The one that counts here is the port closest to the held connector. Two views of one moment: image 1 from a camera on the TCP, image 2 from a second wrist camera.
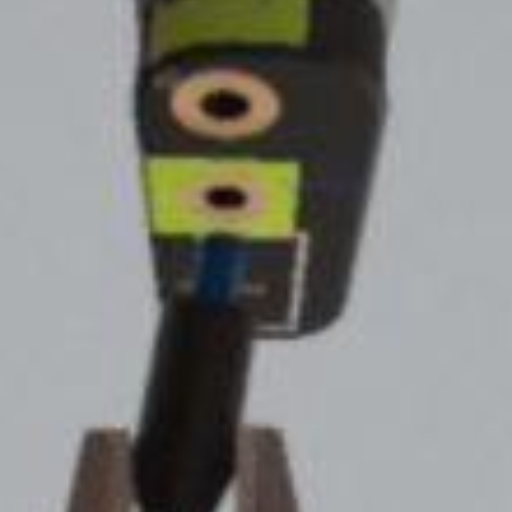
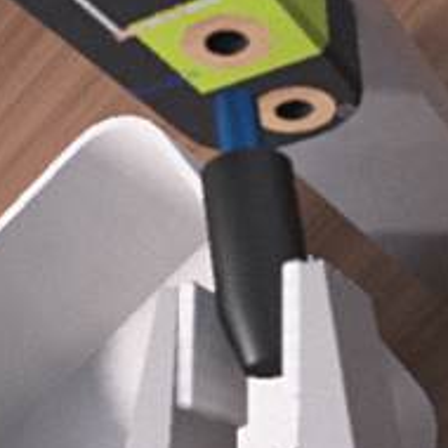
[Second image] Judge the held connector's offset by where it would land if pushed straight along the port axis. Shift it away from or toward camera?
Toward

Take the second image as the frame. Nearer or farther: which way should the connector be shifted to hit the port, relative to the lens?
Nearer

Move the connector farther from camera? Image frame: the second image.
No

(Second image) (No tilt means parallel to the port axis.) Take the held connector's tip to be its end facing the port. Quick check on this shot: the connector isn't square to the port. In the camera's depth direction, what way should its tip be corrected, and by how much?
Toward the camera, 3°

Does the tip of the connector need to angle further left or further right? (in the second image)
Further right

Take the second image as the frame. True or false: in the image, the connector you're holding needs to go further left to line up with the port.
True
